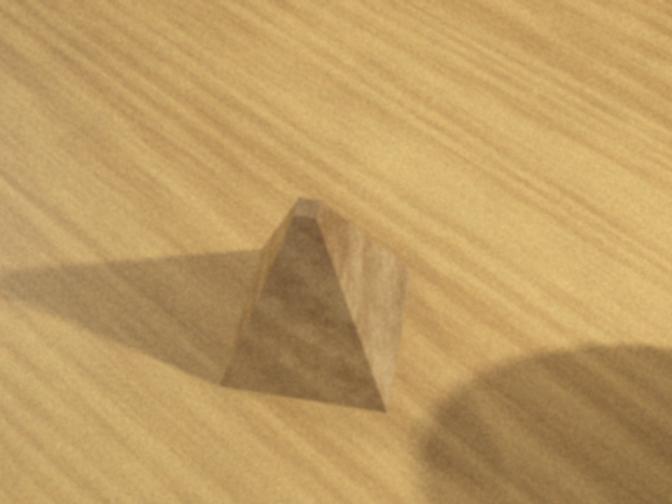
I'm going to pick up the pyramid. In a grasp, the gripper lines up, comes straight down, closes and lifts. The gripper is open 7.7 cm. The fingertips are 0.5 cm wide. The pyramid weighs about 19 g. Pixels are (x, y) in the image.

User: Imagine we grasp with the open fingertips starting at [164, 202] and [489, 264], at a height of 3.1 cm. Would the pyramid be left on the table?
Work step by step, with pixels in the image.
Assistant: Way in: clear.
The fingers overlap it by 1.2 cm from their tips.
Width at the pads: 1.7 cm
Once gripped, the pads press on it about 20° from head-on.
Weight: about 19 g
Center of mass: [317, 297], 0.7 cm horizontally from the middle of where it's gripped
The pads can hold that.
Answer: No
